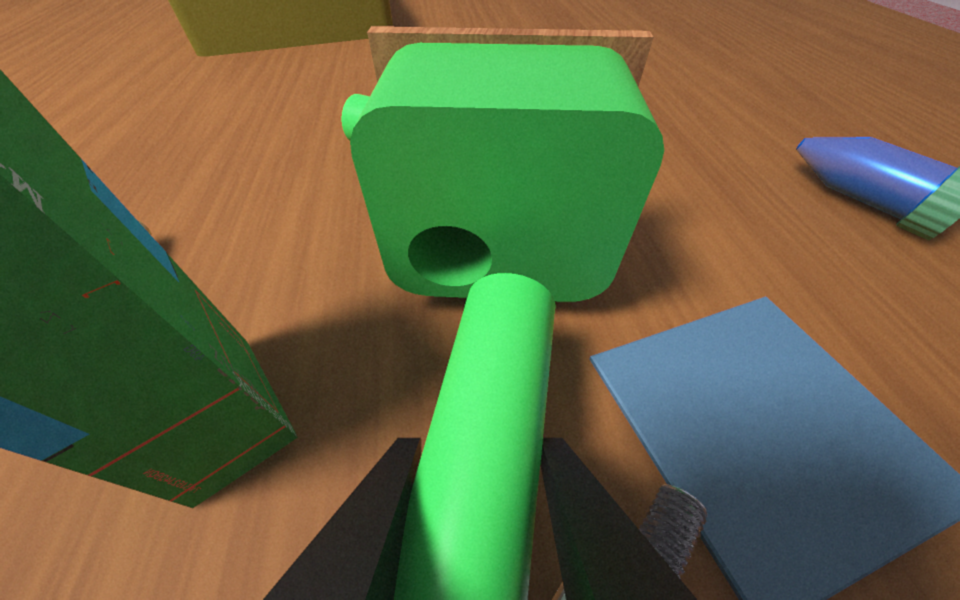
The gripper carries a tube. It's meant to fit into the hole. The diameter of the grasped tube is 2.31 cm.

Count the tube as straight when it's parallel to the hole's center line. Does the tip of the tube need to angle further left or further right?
Further left
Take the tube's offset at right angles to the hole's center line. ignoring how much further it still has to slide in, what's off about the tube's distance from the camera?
it's too far
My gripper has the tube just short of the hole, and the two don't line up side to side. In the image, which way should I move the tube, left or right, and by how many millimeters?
Left, 17.5 mm
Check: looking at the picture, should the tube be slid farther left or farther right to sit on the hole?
Farther left
